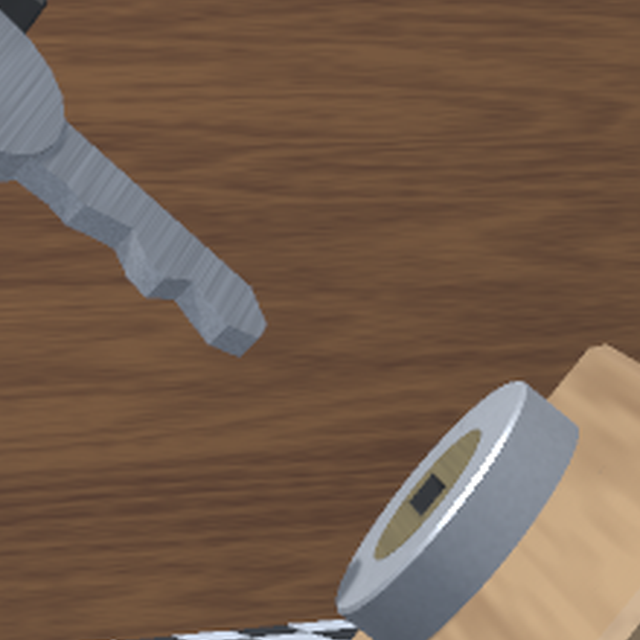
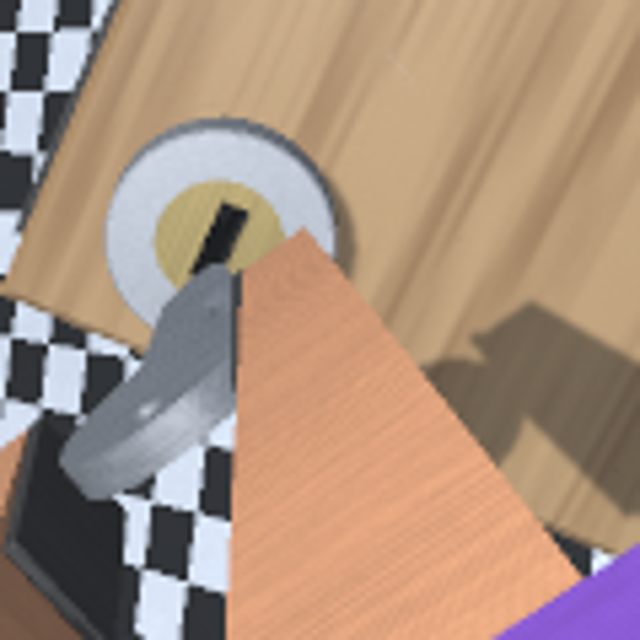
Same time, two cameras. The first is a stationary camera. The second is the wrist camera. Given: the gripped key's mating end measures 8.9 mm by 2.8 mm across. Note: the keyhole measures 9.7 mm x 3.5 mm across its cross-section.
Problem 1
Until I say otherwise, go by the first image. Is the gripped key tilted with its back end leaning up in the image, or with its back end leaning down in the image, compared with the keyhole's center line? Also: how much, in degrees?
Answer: up, 3.0 degrees

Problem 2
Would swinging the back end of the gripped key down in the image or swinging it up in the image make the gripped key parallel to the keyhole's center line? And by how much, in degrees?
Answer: down, 3.0 degrees

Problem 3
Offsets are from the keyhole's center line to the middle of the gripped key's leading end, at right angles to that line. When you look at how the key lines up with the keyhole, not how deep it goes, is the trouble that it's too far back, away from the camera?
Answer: No

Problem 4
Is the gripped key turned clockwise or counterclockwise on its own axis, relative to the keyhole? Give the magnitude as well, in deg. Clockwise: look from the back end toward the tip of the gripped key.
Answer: clockwise, 28.6 degrees

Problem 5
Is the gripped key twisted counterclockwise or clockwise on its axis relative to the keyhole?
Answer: clockwise
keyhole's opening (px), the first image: (427, 494)
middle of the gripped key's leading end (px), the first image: (253, 341)
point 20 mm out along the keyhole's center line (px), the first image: (254, 355)
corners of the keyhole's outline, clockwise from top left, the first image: (433, 472), (446, 487), (421, 517), (408, 502)
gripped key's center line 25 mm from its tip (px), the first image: (39, 150)
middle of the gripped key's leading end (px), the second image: (209, 282)
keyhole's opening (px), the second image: (219, 243)
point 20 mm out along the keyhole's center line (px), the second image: (210, 300)
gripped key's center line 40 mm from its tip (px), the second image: (161, 423)
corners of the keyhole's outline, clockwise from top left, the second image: (222, 200), (250, 212), (216, 286), (188, 274)
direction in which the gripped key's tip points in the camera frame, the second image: [0.14, -0.41, 0.90]
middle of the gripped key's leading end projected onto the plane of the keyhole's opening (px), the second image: (218, 223)
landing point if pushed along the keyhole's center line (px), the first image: (437, 489)

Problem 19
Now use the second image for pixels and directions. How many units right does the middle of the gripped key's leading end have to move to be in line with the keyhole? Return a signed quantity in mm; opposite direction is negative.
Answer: 0.4

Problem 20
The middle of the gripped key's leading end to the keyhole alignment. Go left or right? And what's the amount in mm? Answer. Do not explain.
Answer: right, 0.4 mm
